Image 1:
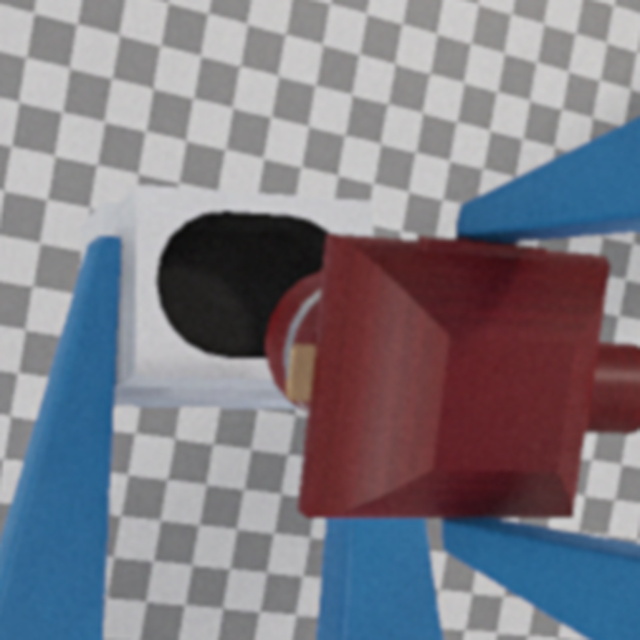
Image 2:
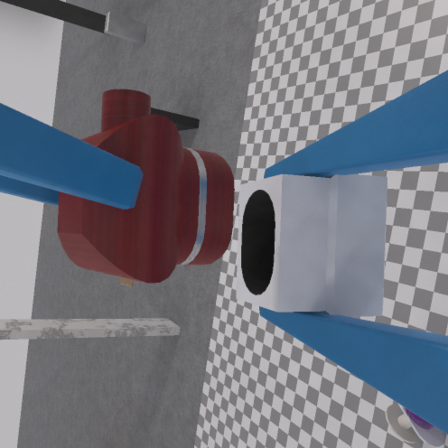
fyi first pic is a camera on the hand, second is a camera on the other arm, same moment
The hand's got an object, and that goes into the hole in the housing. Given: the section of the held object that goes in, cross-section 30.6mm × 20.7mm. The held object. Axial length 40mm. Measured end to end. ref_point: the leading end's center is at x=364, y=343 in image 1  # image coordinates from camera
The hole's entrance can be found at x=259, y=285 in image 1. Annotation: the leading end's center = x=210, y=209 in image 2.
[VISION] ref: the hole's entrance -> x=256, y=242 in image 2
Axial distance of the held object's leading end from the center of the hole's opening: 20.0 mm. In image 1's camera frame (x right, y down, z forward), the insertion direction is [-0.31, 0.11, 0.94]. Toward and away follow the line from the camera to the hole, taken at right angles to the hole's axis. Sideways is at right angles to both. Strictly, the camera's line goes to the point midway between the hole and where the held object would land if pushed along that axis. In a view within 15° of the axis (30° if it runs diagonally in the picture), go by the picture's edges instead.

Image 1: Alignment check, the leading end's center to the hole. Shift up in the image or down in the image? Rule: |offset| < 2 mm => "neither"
Up
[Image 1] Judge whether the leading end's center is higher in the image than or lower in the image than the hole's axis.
Lower
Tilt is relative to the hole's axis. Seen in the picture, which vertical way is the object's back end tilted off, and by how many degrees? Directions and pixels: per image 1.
Down, 16°
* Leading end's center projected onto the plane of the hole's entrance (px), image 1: x=312, y=360
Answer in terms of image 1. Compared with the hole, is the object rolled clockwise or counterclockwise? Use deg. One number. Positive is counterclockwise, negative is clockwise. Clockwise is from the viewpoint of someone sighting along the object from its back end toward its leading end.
-1
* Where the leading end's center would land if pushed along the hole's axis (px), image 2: x=275, y=212
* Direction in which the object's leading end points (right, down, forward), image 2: [0.82, 0.02, 0.57]
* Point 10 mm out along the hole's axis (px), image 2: x=227, y=241
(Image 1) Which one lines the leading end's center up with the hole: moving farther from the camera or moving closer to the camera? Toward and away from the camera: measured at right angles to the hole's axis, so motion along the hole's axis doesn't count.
Closer
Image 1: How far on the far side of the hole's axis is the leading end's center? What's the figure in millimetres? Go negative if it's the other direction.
3
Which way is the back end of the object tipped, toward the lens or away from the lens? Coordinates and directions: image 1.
Toward the lens
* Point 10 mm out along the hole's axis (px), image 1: x=281, y=273
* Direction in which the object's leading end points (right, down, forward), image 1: [-0.30, -0.20, 0.93]
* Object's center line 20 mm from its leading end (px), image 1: x=427, y=370
